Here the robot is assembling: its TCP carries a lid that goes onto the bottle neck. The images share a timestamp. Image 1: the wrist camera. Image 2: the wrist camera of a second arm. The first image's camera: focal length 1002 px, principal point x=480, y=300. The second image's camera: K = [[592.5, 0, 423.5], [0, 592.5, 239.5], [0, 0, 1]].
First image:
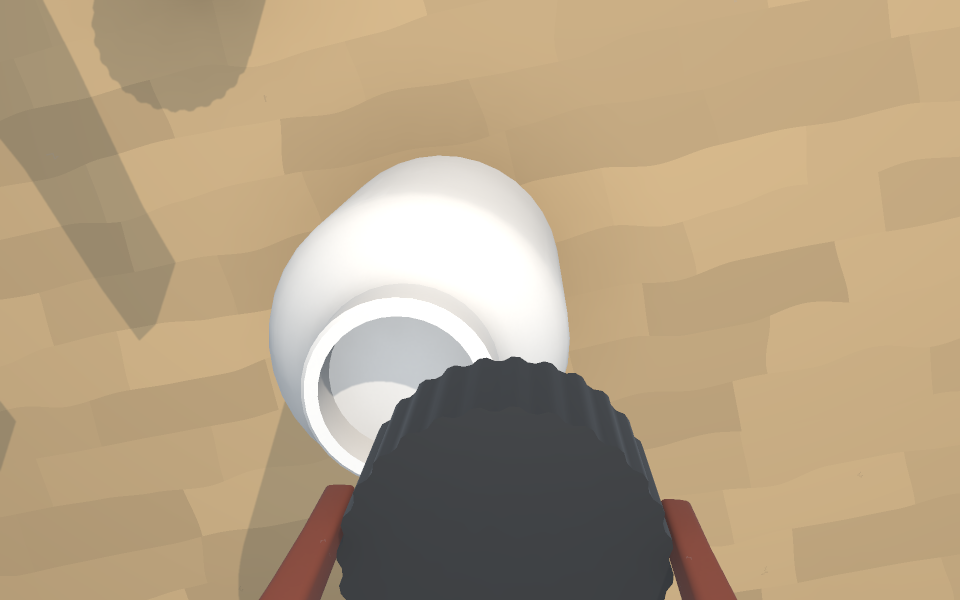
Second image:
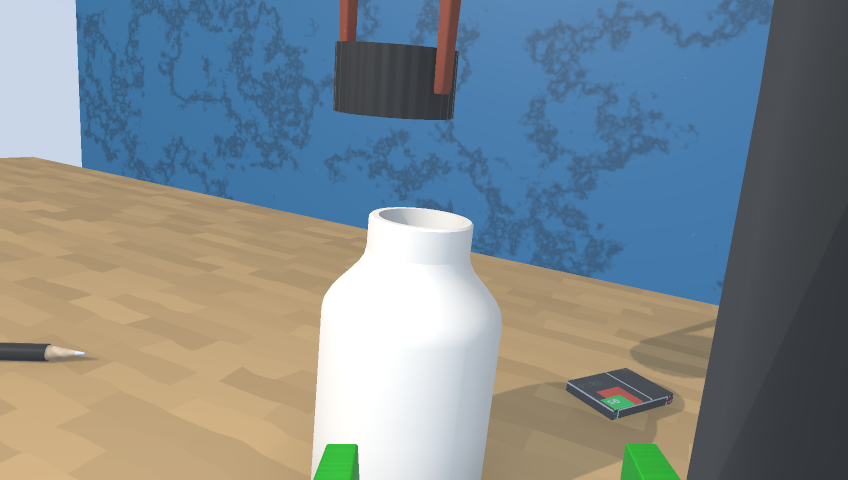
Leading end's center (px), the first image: x=506, y=494
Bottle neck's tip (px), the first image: x=399, y=395
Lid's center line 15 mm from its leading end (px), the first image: x=505, y=531
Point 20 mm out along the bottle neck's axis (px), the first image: x=387, y=430
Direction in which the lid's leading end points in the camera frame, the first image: [0.04, -0.21, 0.98]
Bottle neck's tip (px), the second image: x=421, y=217
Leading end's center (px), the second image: x=393, y=114
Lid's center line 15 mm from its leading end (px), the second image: x=395, y=77
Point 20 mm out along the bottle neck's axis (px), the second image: x=426, y=169
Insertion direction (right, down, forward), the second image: [-0.10, 0.97, 0.24]
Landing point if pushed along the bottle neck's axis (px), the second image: x=385, y=205
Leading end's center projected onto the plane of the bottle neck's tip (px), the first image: x=509, y=414
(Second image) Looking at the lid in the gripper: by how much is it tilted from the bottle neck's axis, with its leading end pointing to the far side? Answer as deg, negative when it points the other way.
2
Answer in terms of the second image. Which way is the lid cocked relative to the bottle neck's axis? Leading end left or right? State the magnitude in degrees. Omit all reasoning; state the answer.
1° right
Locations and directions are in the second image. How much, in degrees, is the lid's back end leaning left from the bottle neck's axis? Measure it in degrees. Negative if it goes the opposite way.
1
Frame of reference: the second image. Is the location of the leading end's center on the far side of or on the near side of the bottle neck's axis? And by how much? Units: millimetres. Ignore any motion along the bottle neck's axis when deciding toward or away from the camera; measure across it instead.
18.6 mm to the far side
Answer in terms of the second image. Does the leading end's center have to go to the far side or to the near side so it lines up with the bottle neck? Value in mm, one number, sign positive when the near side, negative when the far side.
18.6
